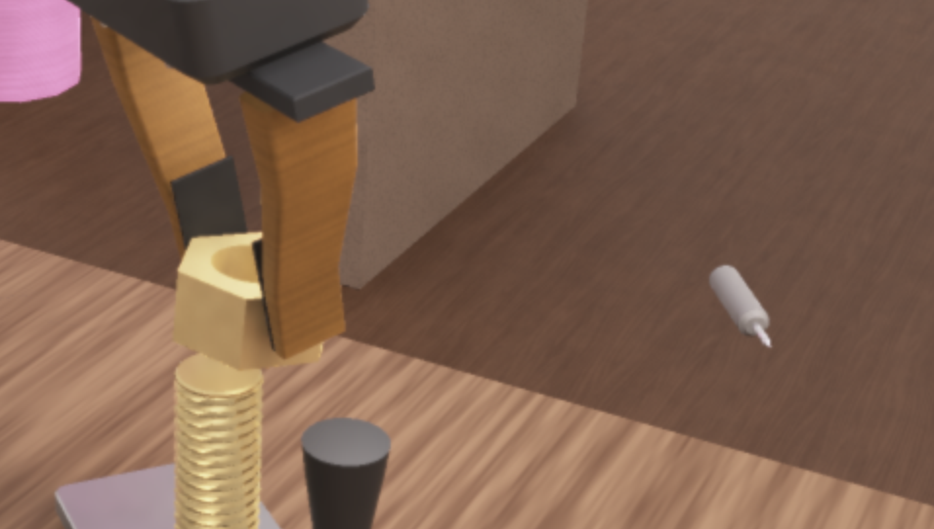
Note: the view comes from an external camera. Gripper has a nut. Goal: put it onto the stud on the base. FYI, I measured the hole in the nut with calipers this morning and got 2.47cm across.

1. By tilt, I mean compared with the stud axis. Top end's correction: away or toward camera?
toward
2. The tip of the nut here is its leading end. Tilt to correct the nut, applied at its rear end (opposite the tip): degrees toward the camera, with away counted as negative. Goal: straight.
2°
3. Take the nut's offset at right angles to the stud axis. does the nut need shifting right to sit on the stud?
no
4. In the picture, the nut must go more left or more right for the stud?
More left
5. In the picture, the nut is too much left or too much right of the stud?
Too much right
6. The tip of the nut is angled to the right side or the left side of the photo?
It is angled to the left side.
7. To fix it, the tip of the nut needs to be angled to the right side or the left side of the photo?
It needs to be angled to the right side.
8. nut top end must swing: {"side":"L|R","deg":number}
{"side":"L","deg":4}
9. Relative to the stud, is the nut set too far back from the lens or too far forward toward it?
Too far back from the lens, 6 mm.
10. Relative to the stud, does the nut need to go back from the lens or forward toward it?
Forward toward the lens, 6 mm.
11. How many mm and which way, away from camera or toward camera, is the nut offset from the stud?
6 mm away from the camera.
